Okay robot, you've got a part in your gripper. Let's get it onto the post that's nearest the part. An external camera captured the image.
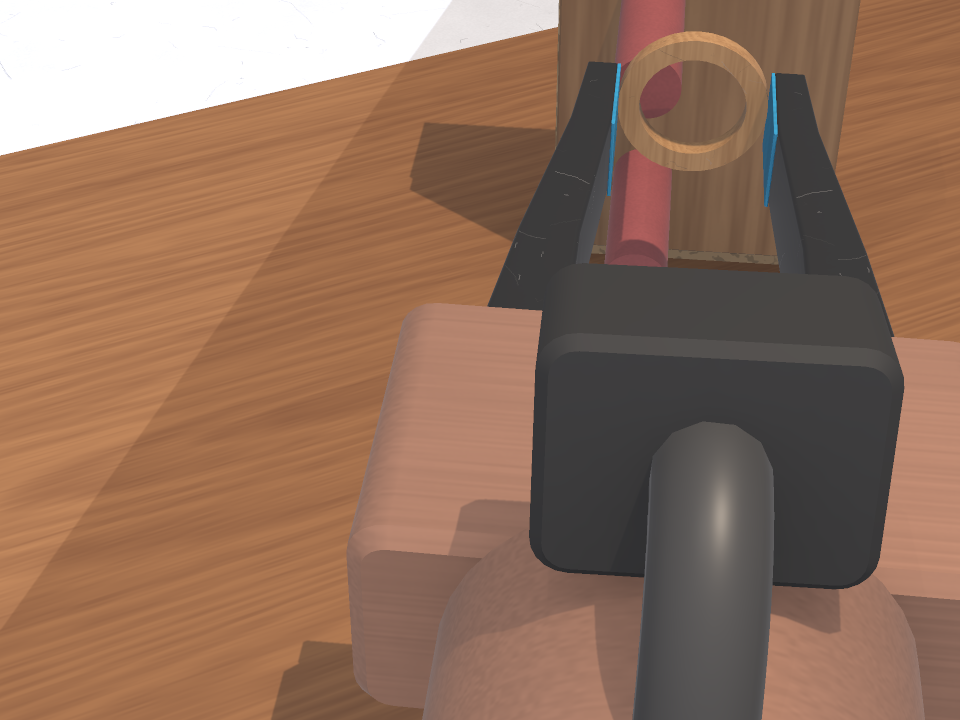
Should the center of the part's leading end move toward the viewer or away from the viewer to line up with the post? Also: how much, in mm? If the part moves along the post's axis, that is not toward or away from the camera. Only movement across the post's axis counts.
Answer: 0 mm
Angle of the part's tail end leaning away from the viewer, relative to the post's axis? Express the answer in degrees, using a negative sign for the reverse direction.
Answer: 0
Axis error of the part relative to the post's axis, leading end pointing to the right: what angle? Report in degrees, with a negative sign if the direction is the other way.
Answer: 0
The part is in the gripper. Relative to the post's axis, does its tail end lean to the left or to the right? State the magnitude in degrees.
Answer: 0 degrees
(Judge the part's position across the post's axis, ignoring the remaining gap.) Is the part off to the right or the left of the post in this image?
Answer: The right
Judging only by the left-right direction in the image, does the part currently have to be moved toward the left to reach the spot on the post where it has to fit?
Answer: Yes
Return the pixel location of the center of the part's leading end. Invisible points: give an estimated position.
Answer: (692, 97)
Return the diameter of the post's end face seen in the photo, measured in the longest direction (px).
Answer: 69 px
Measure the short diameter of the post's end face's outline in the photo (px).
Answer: 60 px
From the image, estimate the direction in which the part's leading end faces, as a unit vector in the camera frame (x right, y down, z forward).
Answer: [0.11, -0.62, 0.77]
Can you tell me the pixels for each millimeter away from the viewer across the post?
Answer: 4.1
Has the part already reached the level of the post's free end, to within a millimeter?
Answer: No
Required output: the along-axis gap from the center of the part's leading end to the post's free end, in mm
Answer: 3 mm
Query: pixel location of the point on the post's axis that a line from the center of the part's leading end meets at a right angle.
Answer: (646, 96)
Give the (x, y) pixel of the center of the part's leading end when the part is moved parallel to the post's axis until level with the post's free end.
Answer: (693, 89)
